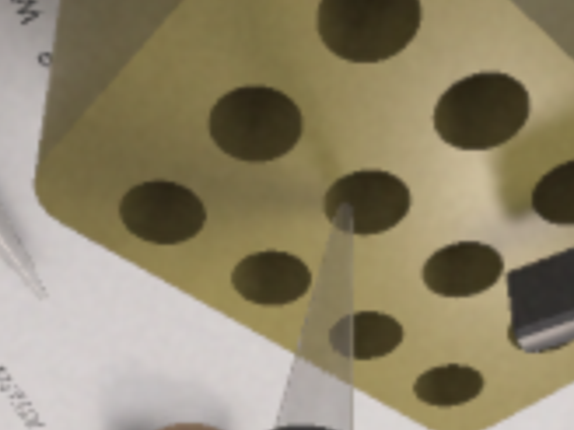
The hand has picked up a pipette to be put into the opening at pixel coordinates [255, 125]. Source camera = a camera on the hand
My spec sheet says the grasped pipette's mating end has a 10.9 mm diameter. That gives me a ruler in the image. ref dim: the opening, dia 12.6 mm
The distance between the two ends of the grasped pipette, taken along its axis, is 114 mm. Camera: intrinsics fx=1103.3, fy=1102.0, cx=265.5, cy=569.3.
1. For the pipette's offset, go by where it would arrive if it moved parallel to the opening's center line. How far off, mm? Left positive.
-12.1 mm

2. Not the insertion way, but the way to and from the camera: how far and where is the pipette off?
13.7 mm too far from the camera

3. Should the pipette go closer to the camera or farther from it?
Closer

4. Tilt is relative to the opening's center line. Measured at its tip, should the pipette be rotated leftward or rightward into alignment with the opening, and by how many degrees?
Leftward, 7°

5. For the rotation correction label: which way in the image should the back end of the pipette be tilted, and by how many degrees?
Right, 7°
